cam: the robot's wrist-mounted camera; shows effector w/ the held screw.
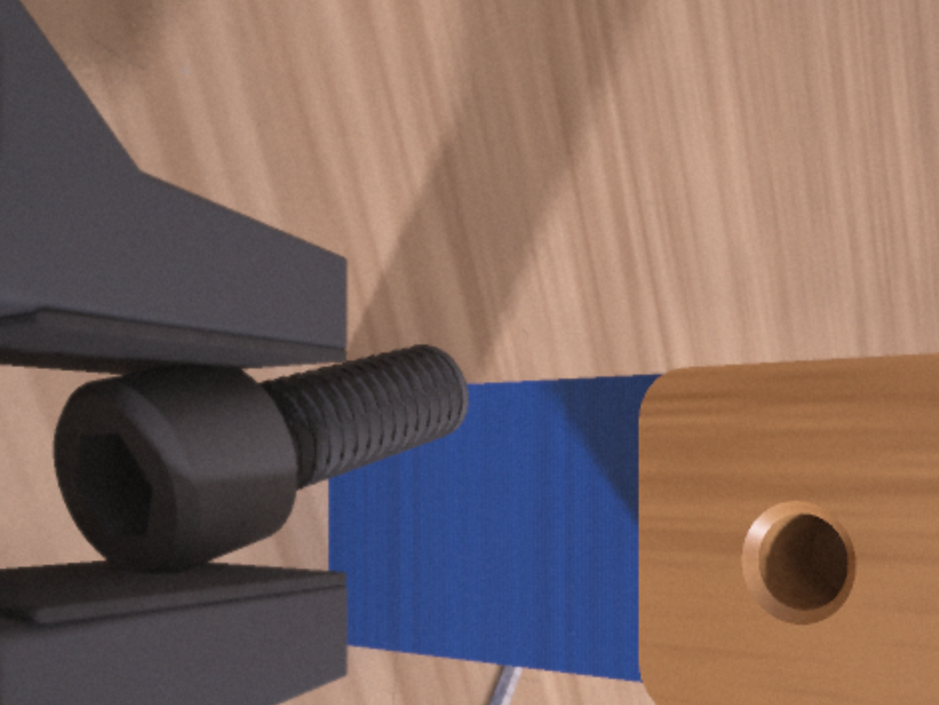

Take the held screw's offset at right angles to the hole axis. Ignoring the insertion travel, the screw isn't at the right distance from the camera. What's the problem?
It's too far from the camera.

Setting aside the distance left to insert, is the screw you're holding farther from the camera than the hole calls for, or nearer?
Farther

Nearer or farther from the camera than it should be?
farther

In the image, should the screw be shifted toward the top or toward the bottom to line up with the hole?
Toward the bottom

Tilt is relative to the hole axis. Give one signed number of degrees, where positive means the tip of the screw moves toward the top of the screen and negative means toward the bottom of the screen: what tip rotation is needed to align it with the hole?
-15

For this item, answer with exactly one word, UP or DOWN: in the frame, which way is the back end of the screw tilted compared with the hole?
DOWN

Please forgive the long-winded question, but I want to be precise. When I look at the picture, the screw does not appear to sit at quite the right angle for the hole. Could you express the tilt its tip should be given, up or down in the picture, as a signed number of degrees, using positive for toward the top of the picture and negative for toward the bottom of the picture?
-15°

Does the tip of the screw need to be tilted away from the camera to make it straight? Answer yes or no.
no

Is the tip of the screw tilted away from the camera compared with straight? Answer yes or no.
yes

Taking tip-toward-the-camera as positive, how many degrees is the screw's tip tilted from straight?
-2 degrees
